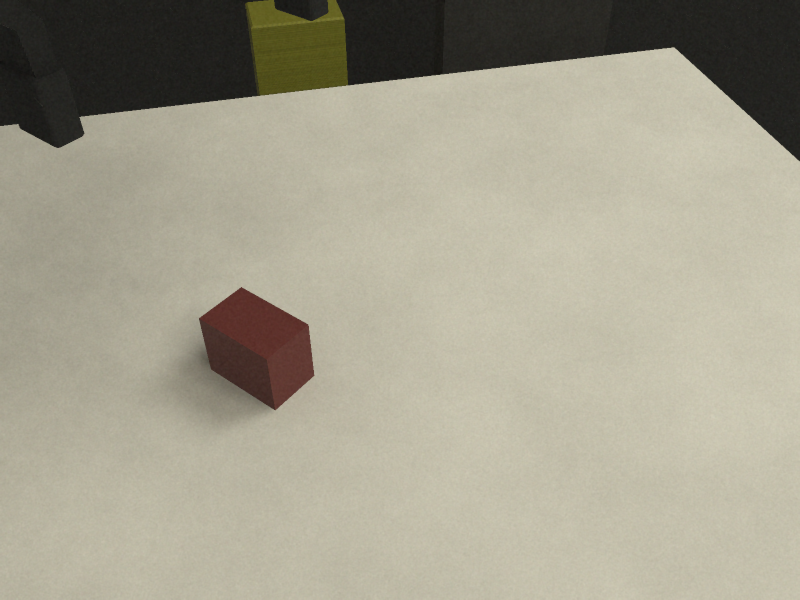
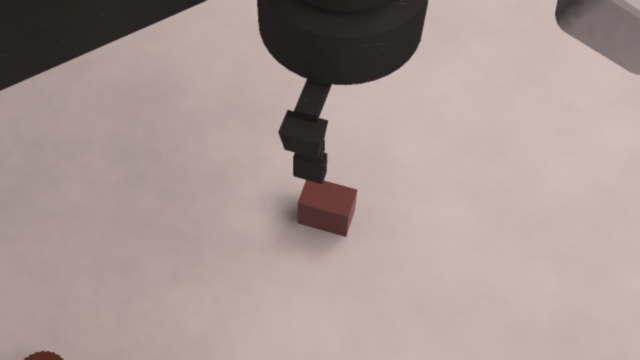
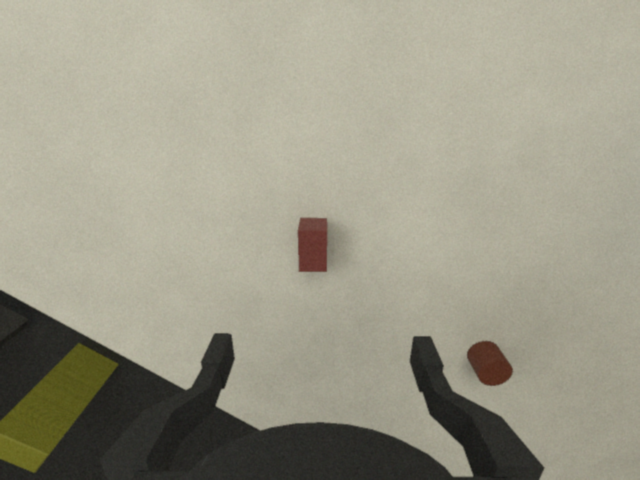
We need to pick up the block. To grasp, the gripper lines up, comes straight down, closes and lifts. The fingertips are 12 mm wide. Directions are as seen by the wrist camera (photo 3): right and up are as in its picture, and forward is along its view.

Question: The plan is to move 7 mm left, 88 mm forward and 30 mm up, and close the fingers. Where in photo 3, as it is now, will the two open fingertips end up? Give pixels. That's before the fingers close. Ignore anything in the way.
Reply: (256, 261) and (364, 263)

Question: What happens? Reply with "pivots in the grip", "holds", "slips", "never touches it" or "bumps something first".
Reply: never touches it
